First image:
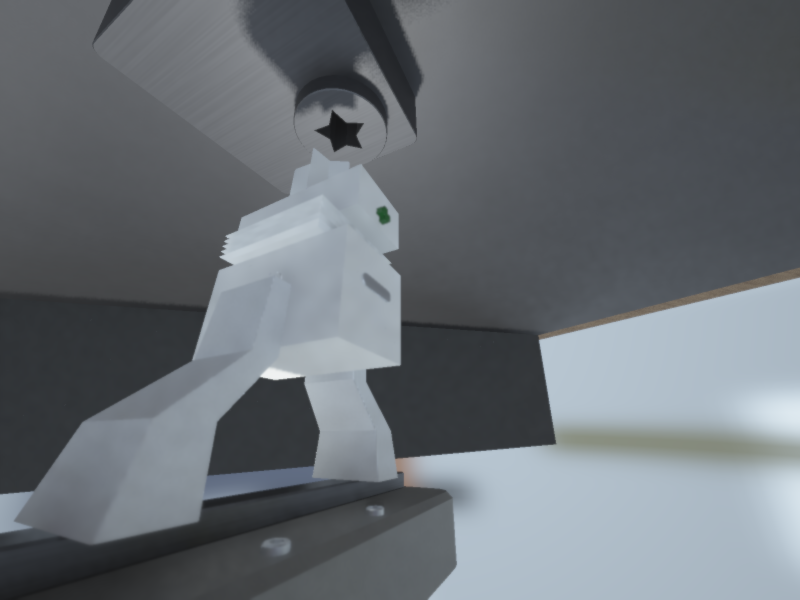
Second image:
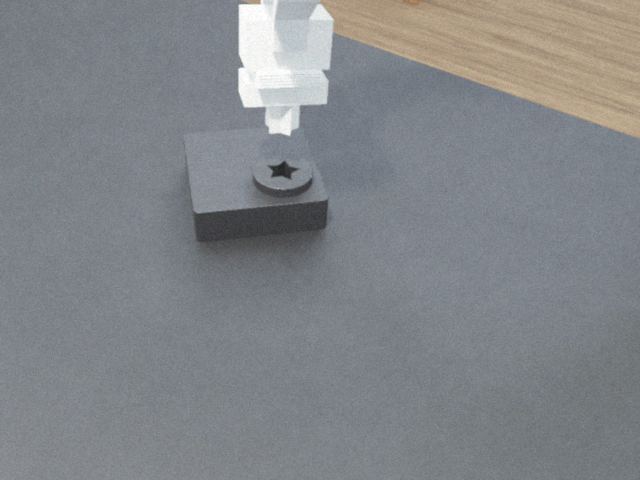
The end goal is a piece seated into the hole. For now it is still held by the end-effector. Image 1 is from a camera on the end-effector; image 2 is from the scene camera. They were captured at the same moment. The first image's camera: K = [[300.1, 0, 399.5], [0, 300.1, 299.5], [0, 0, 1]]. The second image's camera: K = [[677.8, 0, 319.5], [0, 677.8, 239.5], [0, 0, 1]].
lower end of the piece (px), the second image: [281, 128]
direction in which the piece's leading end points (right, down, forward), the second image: [-0.07, 0.82, 0.57]
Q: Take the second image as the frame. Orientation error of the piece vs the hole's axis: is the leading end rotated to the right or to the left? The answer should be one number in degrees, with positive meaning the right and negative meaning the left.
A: -1
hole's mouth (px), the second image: [282, 170]
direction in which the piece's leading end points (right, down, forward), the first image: [0.00, -0.91, 0.42]
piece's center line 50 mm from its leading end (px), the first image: [310, 277]
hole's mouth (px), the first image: [341, 133]
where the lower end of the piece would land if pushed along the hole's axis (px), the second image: [280, 163]
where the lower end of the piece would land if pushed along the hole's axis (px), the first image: [329, 118]
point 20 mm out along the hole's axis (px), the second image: [283, 147]
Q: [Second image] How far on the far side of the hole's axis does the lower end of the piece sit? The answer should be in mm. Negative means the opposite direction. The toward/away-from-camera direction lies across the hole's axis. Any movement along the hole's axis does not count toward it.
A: +9
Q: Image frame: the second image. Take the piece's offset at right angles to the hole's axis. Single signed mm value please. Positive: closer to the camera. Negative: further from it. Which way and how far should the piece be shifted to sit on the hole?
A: 9
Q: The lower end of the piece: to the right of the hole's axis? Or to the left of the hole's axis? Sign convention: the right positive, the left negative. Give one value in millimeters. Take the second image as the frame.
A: -2
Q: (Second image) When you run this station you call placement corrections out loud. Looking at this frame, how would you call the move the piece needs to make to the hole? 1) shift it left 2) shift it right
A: 2
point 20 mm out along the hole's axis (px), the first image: [339, 168]
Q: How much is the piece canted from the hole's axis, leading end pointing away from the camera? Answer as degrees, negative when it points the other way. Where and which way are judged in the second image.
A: -7
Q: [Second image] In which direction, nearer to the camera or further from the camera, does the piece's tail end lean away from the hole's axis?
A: further
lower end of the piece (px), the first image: [325, 172]
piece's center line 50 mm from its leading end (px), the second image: [283, 58]
